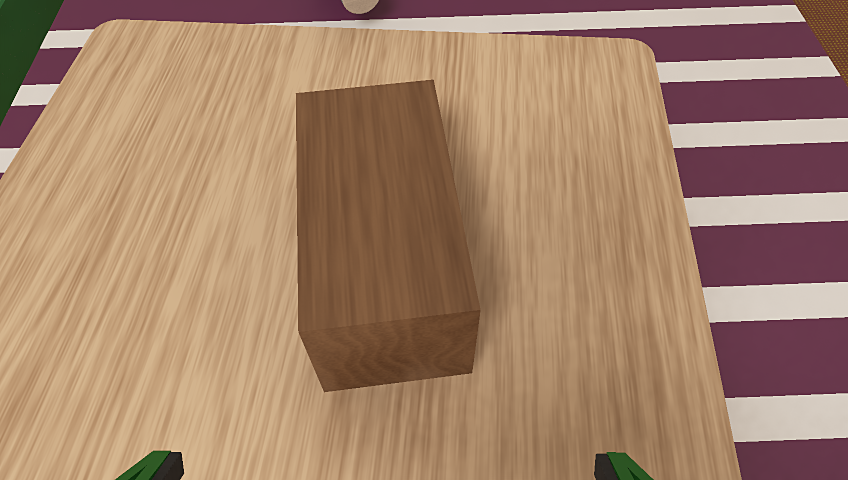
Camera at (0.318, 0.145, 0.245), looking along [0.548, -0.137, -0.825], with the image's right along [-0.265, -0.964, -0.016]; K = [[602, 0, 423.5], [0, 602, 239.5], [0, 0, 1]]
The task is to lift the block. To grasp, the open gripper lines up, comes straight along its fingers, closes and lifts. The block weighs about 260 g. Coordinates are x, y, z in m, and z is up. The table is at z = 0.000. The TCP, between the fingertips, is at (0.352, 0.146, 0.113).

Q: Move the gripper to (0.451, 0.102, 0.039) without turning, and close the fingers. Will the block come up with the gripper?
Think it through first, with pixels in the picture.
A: Open fingertips: (341, 241) and (552, 240)
Their height above the table: 0.039 m
Way in: a finger hits the block at (315, 271).
Answer: No.

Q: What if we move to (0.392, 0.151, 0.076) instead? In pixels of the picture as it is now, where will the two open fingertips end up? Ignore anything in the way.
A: (200, 365) and (491, 366)
